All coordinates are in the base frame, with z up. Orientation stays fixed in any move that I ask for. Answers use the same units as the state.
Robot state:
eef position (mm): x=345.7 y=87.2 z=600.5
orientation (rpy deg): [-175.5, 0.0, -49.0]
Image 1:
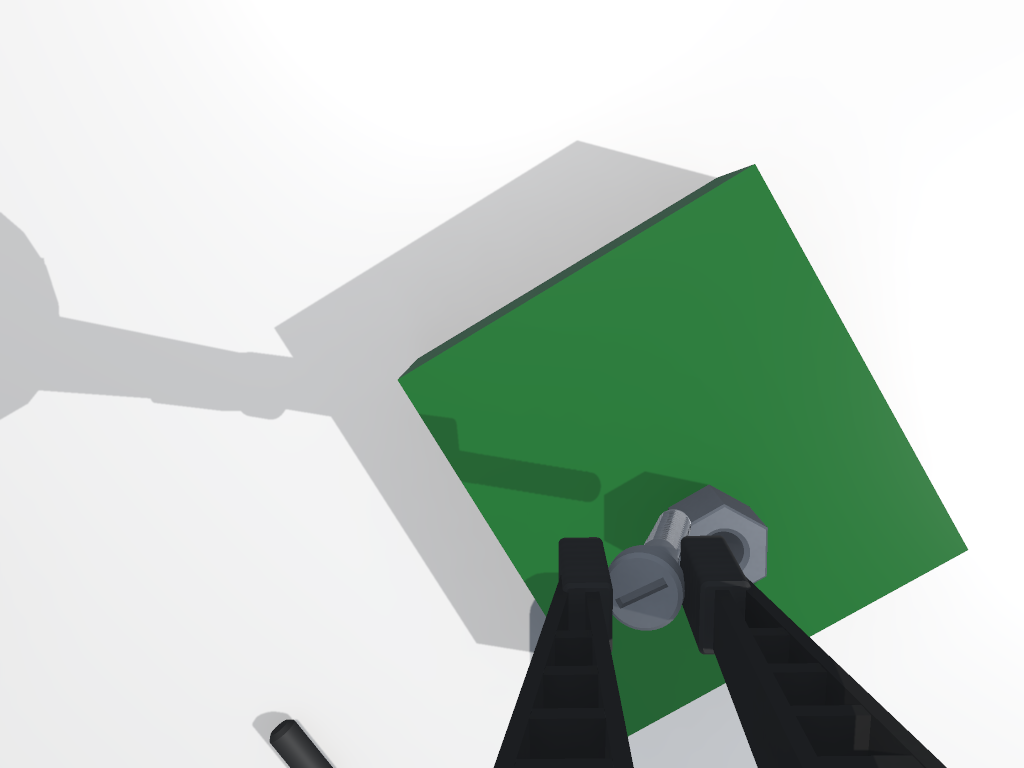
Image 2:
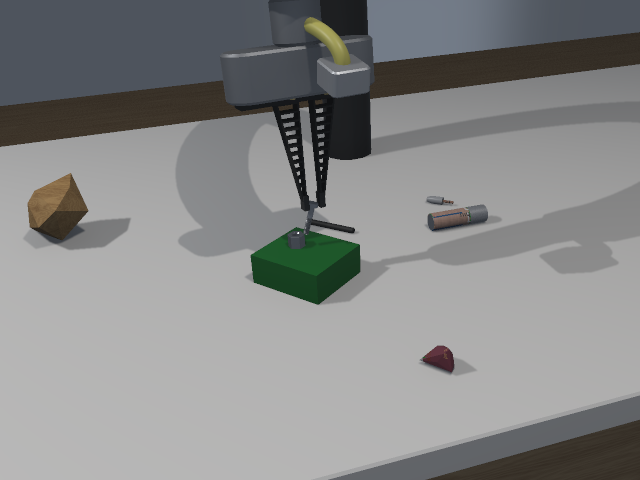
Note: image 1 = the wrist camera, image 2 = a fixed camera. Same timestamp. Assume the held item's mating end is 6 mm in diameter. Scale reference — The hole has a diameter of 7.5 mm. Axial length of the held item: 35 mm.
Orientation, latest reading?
[-175.5, 0.0, -49.0]
